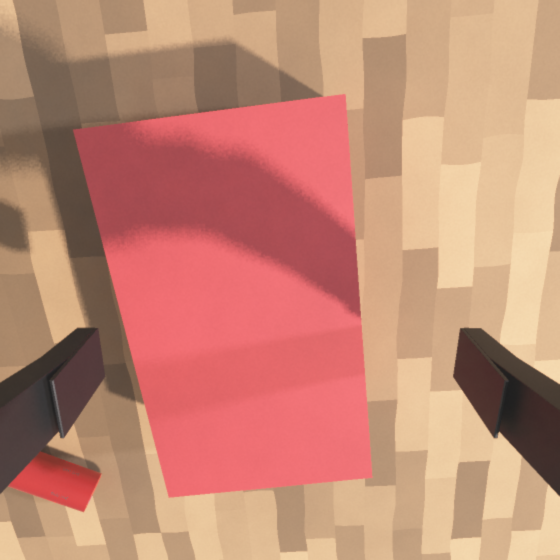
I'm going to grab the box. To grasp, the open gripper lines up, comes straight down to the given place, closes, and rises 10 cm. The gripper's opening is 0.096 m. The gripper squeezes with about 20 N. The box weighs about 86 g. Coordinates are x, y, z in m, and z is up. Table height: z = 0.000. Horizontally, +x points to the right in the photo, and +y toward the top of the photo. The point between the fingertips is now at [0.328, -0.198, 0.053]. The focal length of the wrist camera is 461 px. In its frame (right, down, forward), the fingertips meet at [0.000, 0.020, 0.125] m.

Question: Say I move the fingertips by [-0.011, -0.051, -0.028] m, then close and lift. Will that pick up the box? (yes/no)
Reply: yes

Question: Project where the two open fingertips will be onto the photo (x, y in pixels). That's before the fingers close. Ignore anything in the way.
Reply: [117, 439] and [380, 439]
